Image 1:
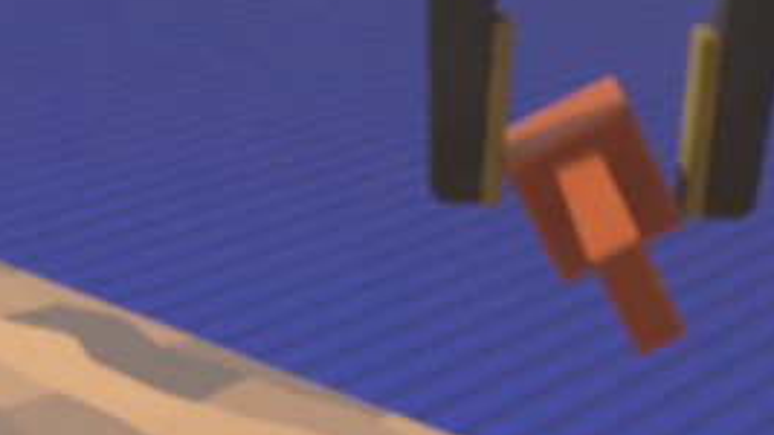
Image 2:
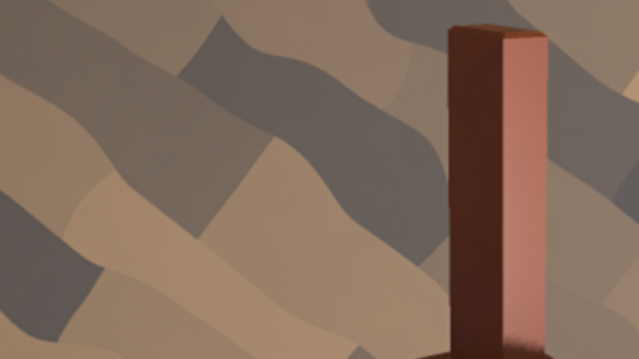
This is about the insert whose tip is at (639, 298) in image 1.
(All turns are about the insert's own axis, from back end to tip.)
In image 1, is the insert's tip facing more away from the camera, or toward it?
Toward
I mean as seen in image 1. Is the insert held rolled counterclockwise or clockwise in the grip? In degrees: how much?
Counterclockwise, 31°
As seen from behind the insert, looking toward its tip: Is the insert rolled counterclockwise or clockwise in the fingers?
Clockwise
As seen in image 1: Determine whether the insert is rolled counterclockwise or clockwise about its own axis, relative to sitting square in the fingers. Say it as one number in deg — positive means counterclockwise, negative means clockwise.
+31
